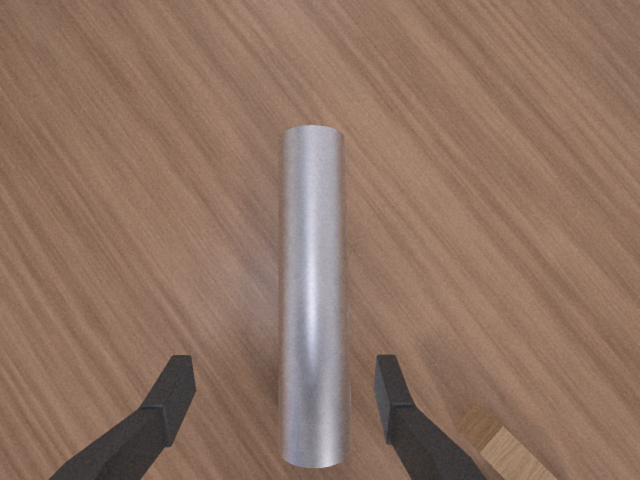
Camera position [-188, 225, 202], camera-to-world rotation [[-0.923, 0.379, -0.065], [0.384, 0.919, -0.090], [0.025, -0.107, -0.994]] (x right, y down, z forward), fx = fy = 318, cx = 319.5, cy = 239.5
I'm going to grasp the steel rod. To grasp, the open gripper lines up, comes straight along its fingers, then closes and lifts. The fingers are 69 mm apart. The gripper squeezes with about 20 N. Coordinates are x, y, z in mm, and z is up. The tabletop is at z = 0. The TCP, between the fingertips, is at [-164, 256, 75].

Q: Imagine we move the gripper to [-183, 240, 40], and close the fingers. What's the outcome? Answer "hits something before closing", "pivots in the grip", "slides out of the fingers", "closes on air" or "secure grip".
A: slides out of the fingers

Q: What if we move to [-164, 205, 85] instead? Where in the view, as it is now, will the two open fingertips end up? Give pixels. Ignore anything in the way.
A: [136, 248] and [325, 249]
